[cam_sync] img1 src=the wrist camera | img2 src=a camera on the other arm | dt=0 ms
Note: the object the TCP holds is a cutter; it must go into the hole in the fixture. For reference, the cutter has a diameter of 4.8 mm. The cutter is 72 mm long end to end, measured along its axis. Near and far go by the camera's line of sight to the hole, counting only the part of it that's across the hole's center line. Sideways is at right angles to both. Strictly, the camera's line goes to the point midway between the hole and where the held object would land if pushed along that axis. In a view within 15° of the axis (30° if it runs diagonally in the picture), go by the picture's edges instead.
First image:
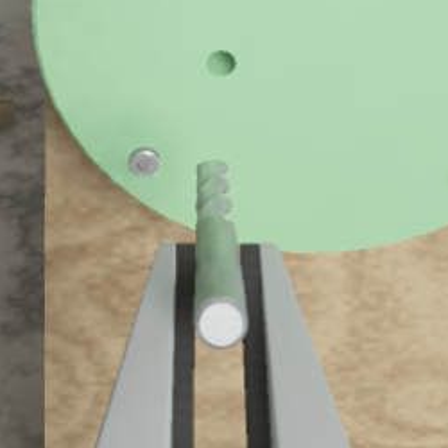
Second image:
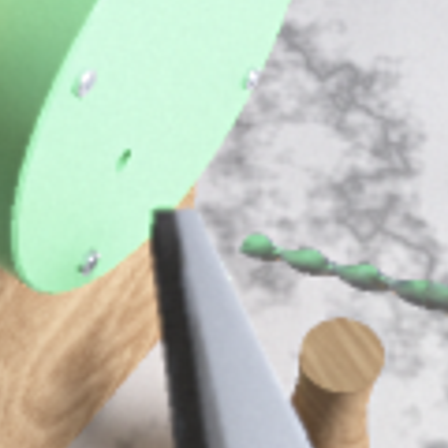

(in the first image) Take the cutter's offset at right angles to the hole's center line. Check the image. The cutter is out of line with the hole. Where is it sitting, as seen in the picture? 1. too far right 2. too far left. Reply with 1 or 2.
2
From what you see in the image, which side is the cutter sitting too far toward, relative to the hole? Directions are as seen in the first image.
The left
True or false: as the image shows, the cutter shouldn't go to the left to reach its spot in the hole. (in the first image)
True
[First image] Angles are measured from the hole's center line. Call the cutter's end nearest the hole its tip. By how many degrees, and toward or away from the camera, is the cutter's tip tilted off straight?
25.4 degrees, away from the camera.
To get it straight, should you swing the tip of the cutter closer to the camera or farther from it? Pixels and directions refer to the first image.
closer
